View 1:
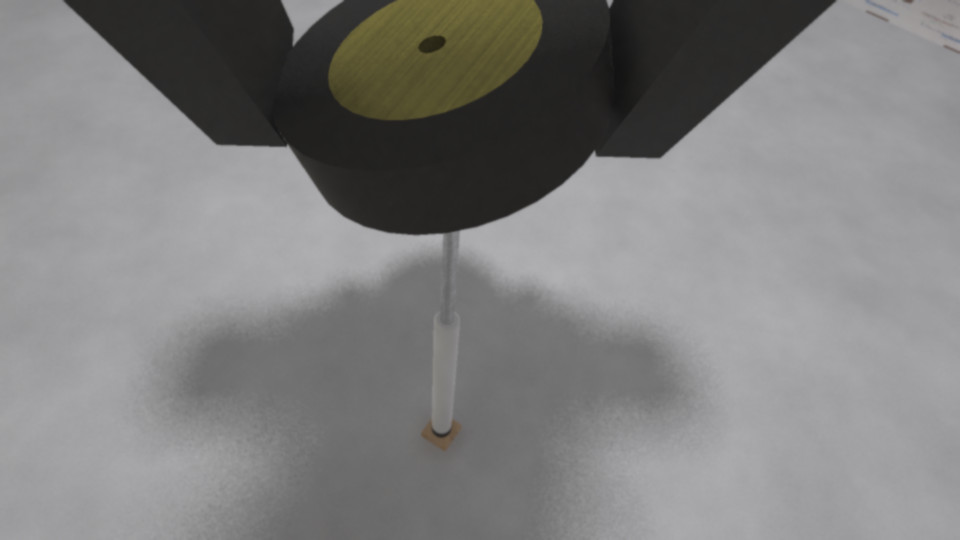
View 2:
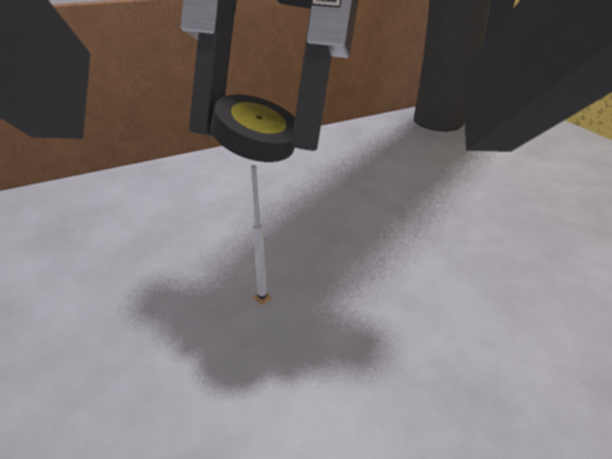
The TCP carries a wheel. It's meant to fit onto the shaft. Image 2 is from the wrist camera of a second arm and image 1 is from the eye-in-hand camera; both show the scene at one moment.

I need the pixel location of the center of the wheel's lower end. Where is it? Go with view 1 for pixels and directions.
(456, 116)
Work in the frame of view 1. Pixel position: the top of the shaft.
(453, 186)
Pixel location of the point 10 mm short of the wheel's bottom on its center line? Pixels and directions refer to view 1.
(440, 69)
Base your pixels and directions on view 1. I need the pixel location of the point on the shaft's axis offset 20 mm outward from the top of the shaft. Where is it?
(457, 107)
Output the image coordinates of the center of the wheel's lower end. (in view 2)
(253, 137)
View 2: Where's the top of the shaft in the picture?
(253, 166)
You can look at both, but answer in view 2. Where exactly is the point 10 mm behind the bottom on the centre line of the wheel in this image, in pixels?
(257, 124)
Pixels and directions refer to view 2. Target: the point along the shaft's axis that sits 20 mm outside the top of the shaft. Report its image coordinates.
(251, 139)
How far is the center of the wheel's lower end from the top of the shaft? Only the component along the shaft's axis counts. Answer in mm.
20 mm
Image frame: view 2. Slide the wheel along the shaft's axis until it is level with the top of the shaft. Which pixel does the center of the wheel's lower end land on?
(255, 164)
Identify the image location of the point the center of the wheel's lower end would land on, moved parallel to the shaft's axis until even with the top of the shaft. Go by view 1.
(452, 195)
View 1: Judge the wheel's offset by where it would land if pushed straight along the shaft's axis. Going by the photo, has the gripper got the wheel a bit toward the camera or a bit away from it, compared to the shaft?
A bit toward the camera, 3 mm.
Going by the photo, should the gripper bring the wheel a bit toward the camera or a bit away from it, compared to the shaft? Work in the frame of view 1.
A bit away from the camera, 3 mm.
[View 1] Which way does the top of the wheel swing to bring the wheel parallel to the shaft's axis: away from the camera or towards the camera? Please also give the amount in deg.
2° away
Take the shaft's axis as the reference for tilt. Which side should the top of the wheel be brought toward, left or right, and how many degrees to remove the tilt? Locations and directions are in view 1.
Right, 18°
